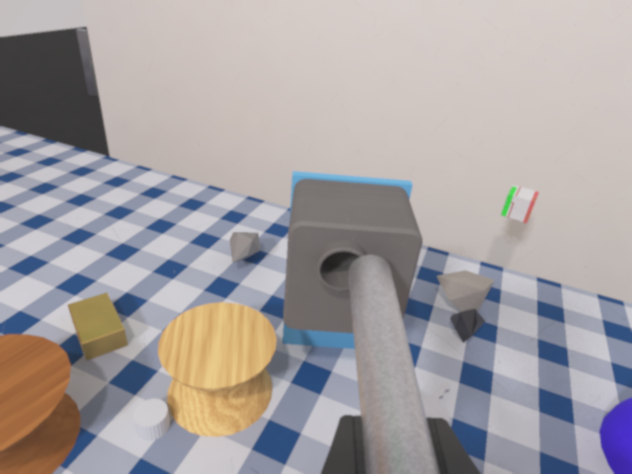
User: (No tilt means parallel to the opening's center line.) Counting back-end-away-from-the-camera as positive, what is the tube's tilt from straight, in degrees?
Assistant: -4 degrees

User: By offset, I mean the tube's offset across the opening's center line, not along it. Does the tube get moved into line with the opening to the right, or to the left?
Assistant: left
